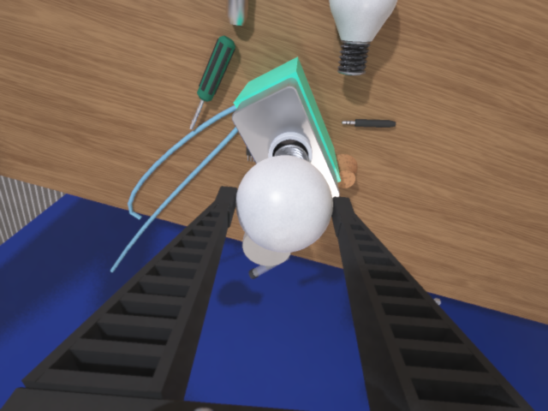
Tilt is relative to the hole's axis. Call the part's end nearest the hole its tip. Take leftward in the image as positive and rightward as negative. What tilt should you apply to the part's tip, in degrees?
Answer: 2°
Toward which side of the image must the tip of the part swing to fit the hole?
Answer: Left
